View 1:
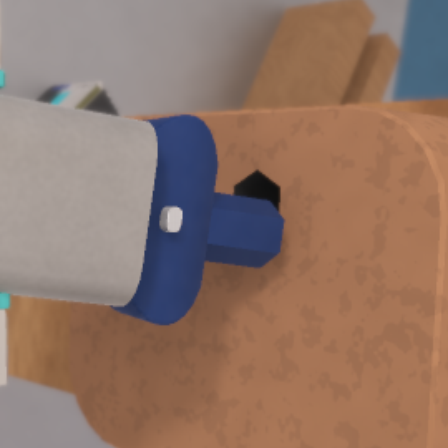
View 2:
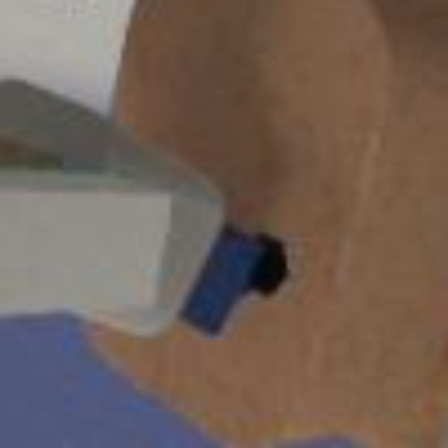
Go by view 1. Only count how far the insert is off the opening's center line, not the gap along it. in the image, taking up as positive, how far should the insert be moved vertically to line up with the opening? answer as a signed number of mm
+3.7 mm
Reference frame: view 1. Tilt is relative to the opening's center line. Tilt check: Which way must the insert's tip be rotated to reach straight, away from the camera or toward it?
The tip must be rotated 19° away from the camera.
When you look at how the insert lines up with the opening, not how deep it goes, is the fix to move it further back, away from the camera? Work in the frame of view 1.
Yes
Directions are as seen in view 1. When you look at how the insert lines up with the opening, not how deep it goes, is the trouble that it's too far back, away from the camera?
No
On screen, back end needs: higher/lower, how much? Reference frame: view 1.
Lower, 7°
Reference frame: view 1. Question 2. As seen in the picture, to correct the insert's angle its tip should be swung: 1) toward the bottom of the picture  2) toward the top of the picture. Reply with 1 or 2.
2
